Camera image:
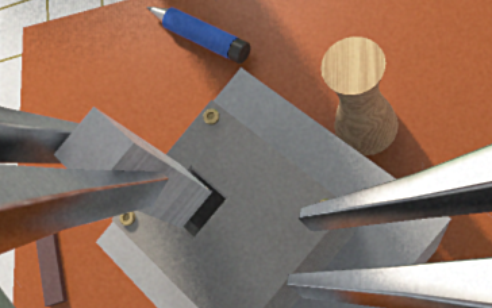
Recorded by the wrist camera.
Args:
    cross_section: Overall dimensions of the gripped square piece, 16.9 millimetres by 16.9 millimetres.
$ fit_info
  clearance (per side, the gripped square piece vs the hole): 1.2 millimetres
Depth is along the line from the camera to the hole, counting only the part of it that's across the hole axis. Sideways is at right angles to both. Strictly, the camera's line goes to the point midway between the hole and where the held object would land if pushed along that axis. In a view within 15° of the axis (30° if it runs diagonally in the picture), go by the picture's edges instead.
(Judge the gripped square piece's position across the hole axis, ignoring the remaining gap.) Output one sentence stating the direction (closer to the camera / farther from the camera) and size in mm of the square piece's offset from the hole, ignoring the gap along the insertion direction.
The square piece is 1.1 mm closer to the camera.
